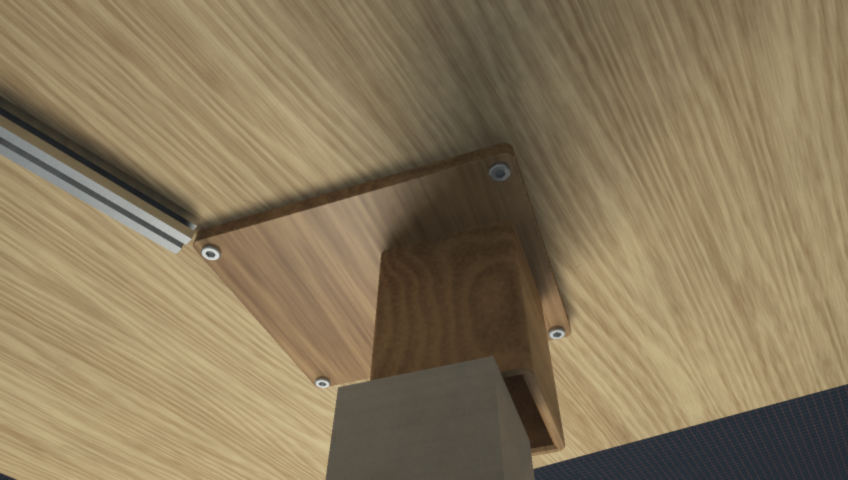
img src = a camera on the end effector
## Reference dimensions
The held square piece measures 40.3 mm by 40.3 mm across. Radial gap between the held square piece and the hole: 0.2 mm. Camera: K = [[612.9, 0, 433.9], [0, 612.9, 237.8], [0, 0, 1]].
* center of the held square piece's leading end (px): (438, 415)
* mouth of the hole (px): (471, 427)
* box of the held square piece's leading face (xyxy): [338, 355, 529, 463]
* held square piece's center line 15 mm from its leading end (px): (439, 468)
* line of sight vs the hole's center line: 61°
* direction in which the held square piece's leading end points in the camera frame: [0.00, -0.67, 0.75]
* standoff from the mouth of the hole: 0.006 m
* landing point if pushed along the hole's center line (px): (438, 396)
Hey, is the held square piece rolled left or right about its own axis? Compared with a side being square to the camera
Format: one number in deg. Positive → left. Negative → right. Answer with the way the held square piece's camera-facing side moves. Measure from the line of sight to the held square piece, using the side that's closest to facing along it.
18
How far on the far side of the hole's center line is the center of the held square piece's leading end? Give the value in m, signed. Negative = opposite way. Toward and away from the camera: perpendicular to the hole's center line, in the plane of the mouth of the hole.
-0.017
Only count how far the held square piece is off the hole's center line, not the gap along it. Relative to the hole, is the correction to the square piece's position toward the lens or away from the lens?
Away from the lens
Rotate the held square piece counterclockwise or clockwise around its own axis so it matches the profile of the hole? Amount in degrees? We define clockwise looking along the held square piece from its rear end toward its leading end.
counterclockwise, 1°
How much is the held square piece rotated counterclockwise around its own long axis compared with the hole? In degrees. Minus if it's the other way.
-1
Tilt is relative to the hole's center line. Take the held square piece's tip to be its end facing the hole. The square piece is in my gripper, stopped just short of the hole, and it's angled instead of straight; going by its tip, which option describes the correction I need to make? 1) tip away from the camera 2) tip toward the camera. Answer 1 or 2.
2
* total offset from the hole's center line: 0.019 m
